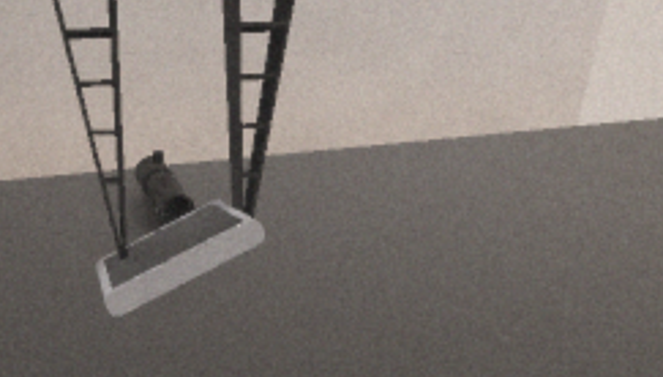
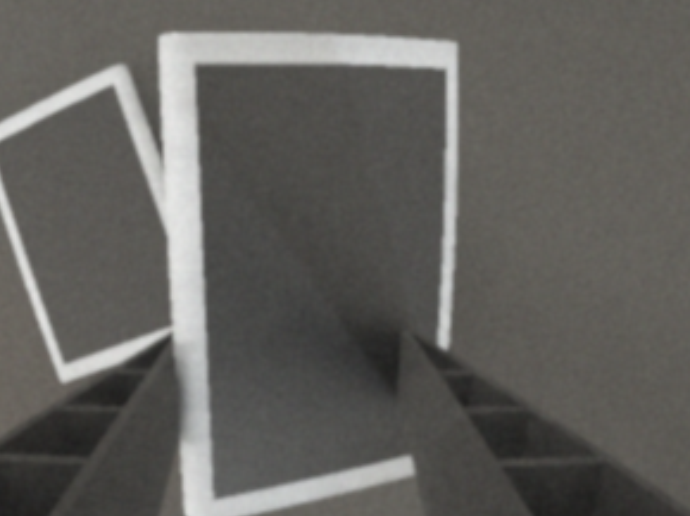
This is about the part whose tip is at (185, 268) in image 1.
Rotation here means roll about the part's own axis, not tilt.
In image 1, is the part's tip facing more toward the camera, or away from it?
Toward

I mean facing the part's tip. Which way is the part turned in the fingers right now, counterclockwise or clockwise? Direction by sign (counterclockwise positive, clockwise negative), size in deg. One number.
24
